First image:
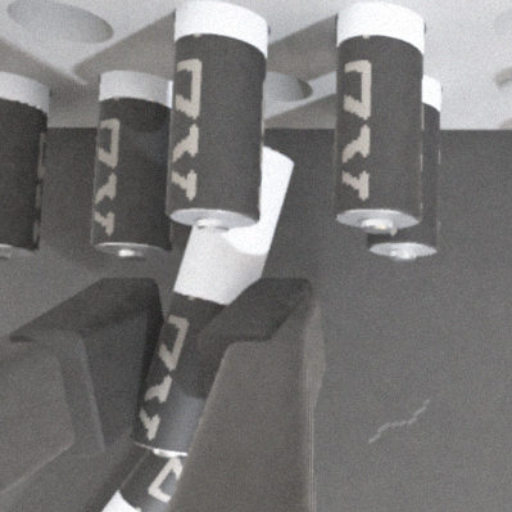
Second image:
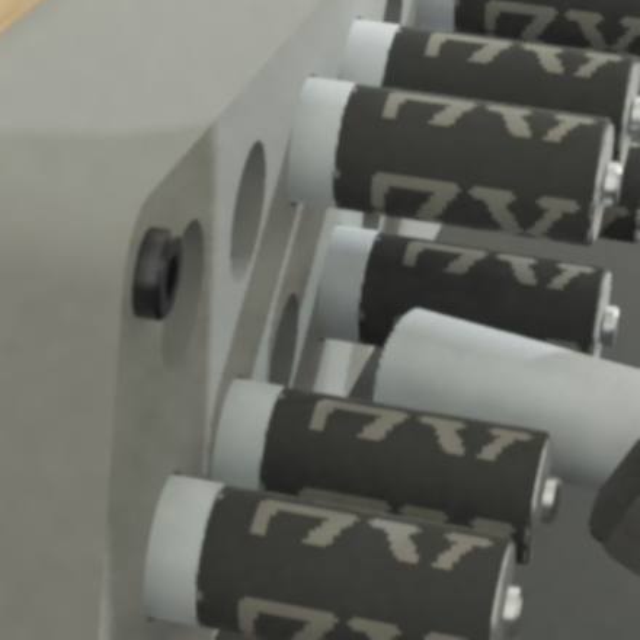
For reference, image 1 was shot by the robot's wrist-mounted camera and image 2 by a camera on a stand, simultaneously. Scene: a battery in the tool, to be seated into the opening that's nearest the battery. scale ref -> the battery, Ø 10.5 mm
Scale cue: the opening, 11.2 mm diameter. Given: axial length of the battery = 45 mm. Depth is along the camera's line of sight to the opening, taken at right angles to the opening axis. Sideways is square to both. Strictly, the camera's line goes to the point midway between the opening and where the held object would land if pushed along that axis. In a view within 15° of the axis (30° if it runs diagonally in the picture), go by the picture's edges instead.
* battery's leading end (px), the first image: (257, 150)
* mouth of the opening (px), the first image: (274, 87)
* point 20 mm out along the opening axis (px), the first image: (269, 218)
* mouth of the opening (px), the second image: (283, 357)
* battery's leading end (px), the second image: (398, 368)
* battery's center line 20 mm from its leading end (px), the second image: (623, 432)
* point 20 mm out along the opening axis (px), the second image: (516, 395)
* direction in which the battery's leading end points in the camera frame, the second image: [-0.84, -0.25, 0.48]
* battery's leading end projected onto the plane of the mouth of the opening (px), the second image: (280, 348)
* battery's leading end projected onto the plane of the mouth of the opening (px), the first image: (260, 83)
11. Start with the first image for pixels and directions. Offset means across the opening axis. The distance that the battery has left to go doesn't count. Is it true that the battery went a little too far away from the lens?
No
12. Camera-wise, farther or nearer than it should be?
Nearer
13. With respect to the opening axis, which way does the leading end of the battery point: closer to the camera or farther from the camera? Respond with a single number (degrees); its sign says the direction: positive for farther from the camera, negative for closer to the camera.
-6
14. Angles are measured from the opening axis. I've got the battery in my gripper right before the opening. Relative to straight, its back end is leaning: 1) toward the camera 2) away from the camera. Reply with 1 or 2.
2
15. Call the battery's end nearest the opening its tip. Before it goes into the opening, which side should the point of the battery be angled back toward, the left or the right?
It should be angled back toward the left.
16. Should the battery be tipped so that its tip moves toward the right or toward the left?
Its tip should move toward the left.
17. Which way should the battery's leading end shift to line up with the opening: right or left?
right
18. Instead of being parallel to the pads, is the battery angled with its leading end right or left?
right
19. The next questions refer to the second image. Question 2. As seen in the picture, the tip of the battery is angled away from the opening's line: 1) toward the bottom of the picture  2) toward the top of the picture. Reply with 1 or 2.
2
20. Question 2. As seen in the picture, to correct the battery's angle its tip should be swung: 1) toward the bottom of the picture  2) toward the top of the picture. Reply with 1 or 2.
1
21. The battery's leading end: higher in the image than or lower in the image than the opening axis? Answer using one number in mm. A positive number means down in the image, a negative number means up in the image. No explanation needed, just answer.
-0.7
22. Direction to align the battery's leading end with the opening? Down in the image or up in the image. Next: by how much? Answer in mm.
down, 0.7 mm
